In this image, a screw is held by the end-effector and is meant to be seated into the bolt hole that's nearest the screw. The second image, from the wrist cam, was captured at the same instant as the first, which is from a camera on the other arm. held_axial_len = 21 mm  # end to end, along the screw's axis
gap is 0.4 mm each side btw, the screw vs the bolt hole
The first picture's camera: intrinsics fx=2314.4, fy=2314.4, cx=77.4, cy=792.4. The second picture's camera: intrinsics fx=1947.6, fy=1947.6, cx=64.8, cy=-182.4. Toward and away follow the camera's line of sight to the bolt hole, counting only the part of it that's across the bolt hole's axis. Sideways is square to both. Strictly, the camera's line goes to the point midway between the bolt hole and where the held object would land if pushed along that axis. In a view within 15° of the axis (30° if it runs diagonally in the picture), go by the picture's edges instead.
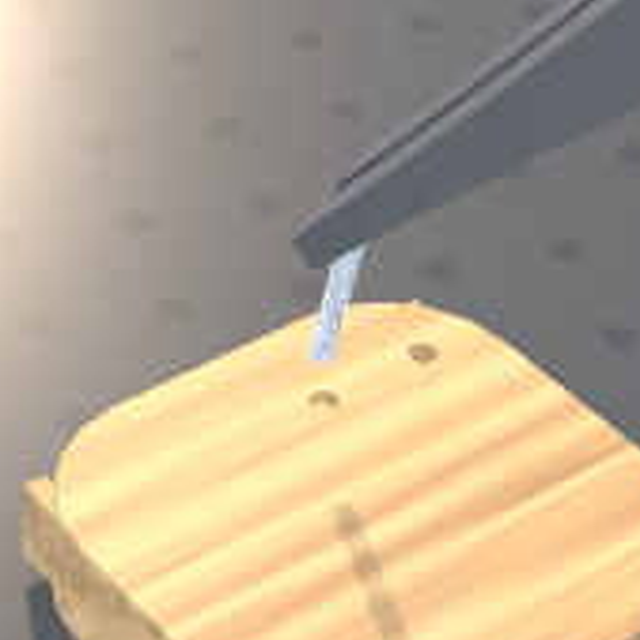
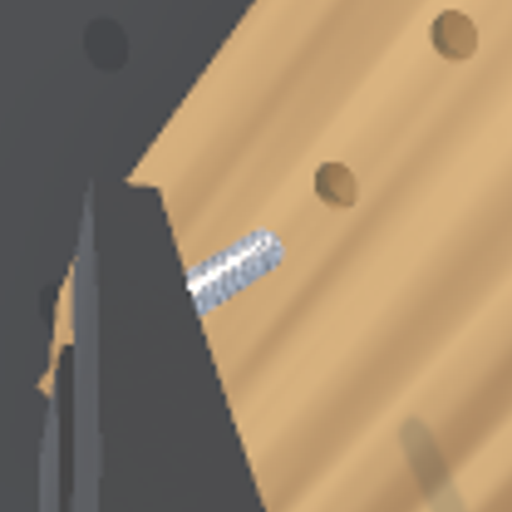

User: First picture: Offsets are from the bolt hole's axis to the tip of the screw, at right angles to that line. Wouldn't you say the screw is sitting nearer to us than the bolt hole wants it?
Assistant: Yes

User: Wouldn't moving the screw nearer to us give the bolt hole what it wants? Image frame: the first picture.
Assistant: No

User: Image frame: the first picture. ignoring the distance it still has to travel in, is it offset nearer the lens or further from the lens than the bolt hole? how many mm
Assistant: nearer the lens, 2 mm

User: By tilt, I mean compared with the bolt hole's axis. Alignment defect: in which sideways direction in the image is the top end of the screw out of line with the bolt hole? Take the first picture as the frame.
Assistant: Right

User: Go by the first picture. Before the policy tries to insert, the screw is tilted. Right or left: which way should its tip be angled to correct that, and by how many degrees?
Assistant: Right, 6.1 degrees

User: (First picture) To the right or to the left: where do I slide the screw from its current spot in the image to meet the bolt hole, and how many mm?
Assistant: To the right, 1 mm

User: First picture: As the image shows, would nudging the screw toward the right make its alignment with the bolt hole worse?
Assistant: No

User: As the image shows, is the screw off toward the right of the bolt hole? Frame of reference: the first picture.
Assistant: No
